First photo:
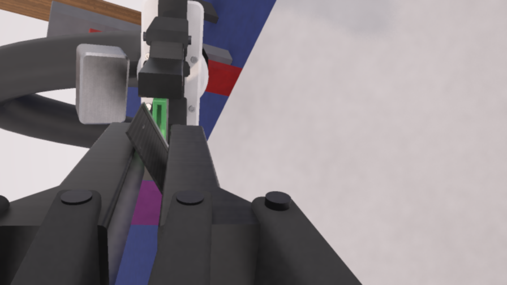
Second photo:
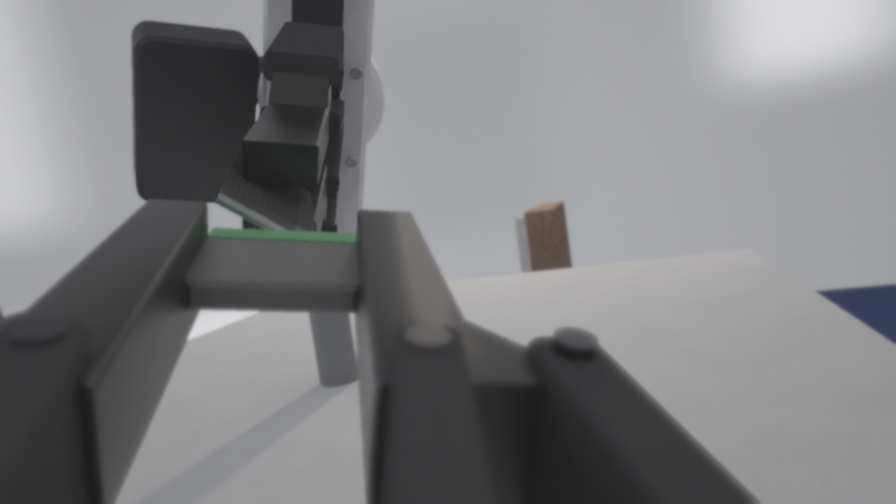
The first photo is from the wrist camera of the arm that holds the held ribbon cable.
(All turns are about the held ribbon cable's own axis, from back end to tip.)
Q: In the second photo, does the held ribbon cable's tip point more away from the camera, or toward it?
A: toward
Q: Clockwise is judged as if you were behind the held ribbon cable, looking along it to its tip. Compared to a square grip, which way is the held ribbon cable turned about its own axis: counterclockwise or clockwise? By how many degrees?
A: counterclockwise, 29 degrees
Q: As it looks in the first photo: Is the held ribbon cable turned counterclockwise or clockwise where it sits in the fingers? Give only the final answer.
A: counterclockwise
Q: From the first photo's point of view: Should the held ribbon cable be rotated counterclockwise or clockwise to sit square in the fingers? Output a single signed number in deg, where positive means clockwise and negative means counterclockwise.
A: 29
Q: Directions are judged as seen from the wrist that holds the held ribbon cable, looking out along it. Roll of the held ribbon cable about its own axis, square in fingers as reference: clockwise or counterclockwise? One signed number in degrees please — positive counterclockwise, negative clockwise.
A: 29
